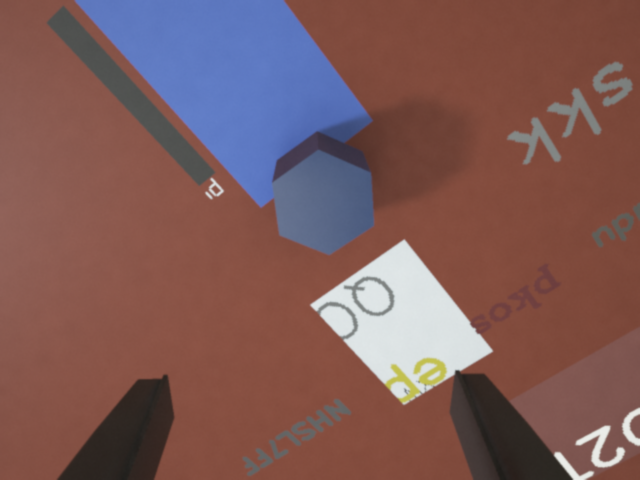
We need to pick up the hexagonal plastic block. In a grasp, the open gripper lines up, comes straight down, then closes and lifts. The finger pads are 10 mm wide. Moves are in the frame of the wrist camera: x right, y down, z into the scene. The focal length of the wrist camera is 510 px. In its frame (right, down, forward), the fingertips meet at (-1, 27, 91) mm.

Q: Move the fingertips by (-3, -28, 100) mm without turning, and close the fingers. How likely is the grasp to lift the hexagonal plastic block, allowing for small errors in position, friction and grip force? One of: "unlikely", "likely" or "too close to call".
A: too close to call
